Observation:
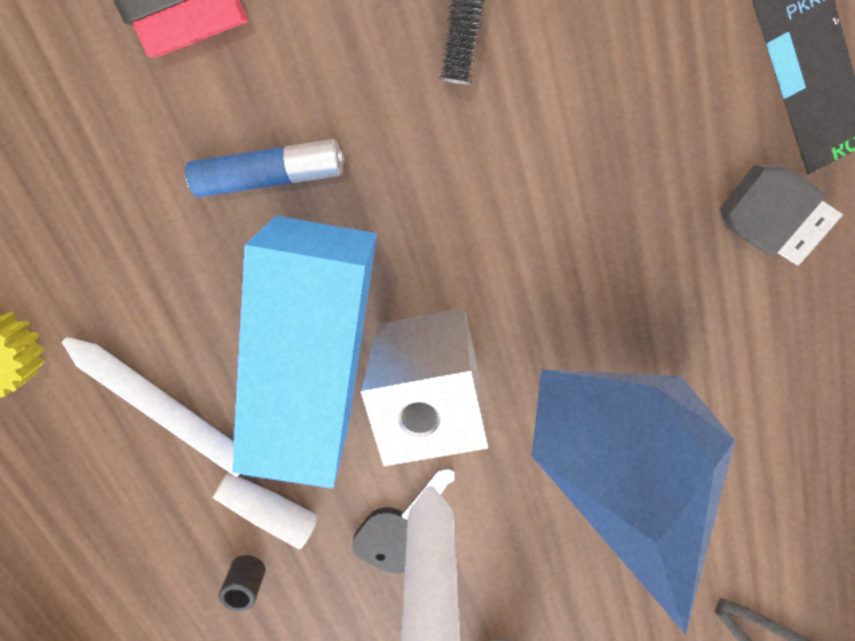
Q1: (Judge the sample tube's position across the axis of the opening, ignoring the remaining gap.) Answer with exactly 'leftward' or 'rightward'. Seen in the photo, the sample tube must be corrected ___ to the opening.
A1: leftward
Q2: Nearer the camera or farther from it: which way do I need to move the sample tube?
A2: Farther from it.
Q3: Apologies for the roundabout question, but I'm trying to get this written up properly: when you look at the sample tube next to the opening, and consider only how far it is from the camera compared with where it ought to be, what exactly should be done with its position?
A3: Move it farther from the camera
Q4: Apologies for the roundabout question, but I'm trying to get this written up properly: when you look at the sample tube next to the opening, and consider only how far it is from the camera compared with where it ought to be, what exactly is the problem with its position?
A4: It's too close to the camera
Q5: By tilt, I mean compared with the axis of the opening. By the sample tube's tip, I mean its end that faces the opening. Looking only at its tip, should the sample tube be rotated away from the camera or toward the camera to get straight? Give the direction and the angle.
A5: Toward the camera, 2°
